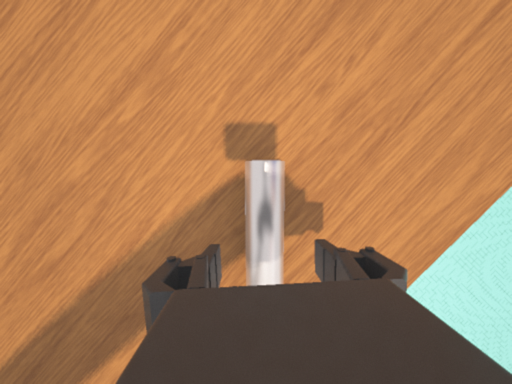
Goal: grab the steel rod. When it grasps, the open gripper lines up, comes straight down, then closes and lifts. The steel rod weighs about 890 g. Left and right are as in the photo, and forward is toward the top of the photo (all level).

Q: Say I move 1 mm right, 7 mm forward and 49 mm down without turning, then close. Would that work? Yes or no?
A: Yes

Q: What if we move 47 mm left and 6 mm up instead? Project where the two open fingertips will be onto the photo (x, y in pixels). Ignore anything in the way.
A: (142, 265) and (243, 260)

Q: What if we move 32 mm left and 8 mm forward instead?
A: (170, 249) and (265, 244)

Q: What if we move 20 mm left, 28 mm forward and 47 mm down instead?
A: (205, 206) and (275, 203)

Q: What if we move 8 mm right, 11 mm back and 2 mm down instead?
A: (233, 274) and (324, 269)

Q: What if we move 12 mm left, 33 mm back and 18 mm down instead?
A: (210, 290) and (290, 286)

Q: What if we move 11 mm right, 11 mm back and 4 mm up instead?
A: (237, 279) and (332, 274)

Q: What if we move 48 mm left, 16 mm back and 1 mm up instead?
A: (146, 285) and (242, 280)
